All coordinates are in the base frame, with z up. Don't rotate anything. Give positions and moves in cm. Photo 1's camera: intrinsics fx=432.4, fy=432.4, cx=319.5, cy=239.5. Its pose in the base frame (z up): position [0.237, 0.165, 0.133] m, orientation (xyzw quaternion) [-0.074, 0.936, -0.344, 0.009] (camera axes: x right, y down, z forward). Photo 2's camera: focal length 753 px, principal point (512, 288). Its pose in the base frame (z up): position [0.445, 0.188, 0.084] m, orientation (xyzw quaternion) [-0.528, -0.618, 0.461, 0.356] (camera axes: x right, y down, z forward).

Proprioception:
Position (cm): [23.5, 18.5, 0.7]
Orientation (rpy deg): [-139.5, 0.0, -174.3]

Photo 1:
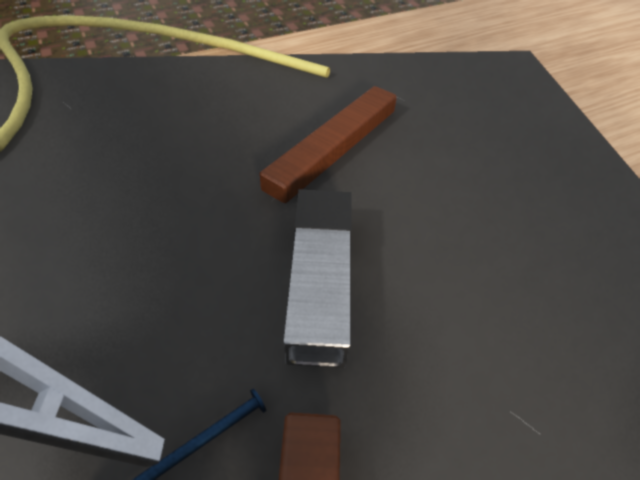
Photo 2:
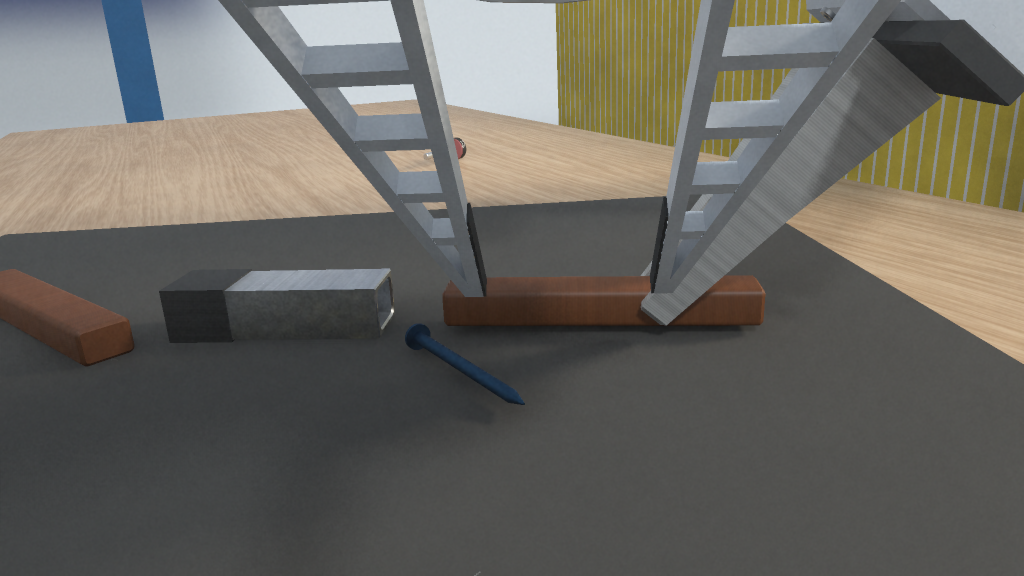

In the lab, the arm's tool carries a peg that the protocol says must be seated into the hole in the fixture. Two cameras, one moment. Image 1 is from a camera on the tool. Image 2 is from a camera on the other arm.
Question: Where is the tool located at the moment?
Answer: [23.5, 18.5, 0.7]
